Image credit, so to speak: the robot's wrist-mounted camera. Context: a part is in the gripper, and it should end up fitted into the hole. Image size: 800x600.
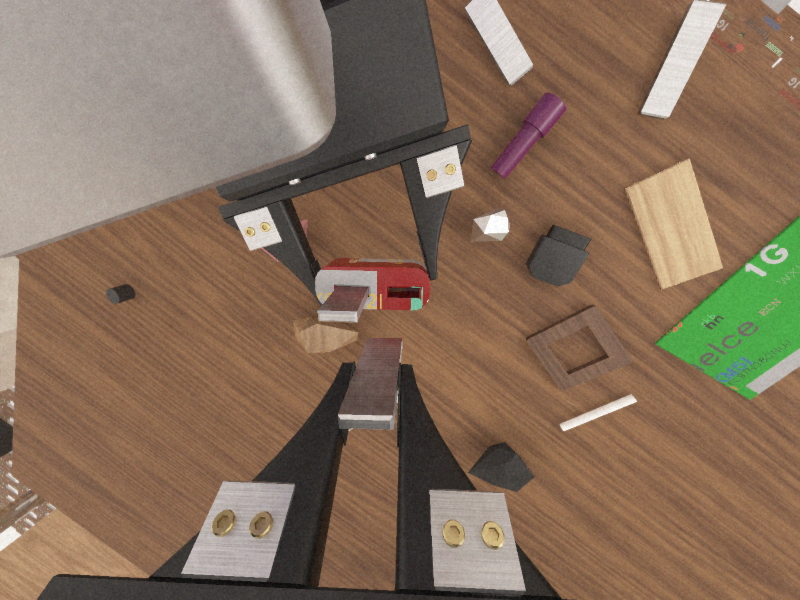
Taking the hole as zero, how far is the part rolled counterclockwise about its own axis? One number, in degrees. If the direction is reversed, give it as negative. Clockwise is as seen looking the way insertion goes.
+2

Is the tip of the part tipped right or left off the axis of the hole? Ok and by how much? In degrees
2 degrees right

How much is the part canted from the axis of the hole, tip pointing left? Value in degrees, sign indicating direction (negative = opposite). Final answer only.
-2

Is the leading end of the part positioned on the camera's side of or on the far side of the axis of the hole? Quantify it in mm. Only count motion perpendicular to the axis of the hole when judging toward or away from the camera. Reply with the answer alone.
16.5 mm to the far side

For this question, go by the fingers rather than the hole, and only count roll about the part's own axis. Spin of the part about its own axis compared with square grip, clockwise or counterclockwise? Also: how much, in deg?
2 degrees counterclockwise

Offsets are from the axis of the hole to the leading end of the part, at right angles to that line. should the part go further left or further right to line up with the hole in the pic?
further right

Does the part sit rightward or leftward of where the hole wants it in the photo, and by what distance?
Leftward, 5.9 mm

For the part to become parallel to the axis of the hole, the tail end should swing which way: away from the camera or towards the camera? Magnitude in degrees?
1 degree away

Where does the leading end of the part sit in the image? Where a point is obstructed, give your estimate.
(385, 341)

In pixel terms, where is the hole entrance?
(403, 293)

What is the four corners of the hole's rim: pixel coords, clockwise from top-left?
(387, 287), (419, 288), (419, 298), (387, 298)

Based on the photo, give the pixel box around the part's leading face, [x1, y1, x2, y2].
[369, 338, 400, 344]

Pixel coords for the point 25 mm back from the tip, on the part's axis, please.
(377, 372)

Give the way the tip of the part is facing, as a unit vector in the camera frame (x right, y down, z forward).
[0.07, -0.29, 0.95]

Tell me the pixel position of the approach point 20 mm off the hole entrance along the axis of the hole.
(402, 307)

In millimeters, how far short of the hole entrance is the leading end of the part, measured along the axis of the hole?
19.8 mm

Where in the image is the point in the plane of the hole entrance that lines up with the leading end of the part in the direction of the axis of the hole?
(387, 323)
